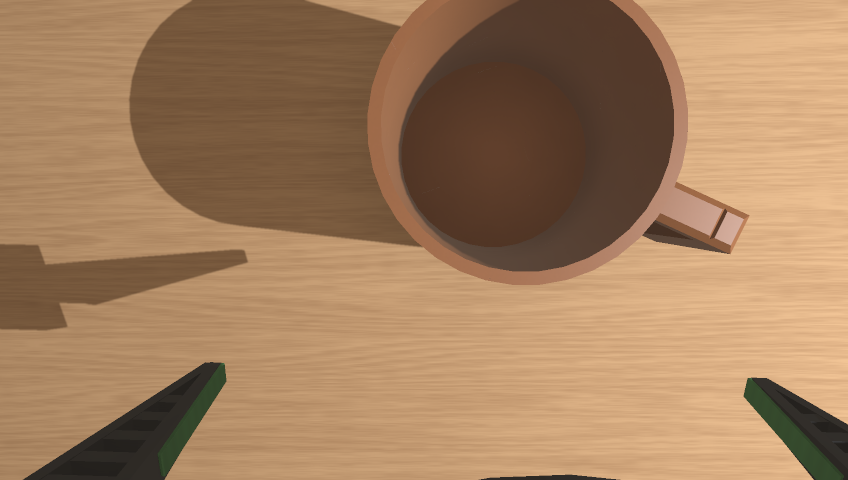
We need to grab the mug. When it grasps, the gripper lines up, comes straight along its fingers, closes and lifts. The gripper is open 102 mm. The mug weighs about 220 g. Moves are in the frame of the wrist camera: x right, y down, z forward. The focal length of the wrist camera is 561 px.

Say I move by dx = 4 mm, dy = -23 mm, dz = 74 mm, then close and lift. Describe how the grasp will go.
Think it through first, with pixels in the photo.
Open fingertips: [317, 249] and [628, 257]
Their height above the table: 49 mm
Way in: clear.
The fingers overlap it by 25 mm from their tips.
They only catch its edge, so the first finger pushes it aside.
Answer: A finger catches its edge, and pushes it aside.

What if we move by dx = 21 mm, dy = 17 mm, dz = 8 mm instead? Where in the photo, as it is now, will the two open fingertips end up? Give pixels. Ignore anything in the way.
[336, 443] and [821, 458]

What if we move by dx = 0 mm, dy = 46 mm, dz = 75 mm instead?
[305, 458] and [614, 468]
